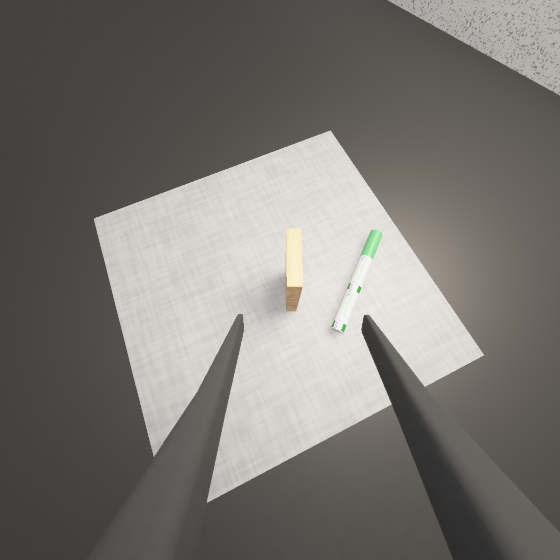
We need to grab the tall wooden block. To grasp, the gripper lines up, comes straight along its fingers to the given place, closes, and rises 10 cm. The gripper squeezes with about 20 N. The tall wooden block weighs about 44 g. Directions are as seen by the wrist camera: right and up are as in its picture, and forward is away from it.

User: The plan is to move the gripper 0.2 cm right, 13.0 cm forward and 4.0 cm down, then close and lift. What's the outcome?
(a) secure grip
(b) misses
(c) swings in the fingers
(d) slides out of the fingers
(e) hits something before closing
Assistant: b

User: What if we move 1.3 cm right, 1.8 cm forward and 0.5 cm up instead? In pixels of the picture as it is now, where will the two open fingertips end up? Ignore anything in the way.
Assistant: [269, 307] and [373, 308]

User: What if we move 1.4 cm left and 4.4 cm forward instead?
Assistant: [233, 311] and [321, 311]

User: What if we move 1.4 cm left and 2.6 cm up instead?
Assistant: [216, 272] and [334, 272]

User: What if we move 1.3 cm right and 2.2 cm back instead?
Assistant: [266, 330] and [409, 331]

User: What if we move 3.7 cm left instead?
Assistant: [174, 321] and [293, 322]

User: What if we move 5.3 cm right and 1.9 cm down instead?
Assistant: [343, 357] and [462, 358]

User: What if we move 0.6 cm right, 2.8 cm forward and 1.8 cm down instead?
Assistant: [259, 341] and [356, 342]

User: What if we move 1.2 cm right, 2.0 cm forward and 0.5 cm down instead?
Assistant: [267, 323] and [370, 324]
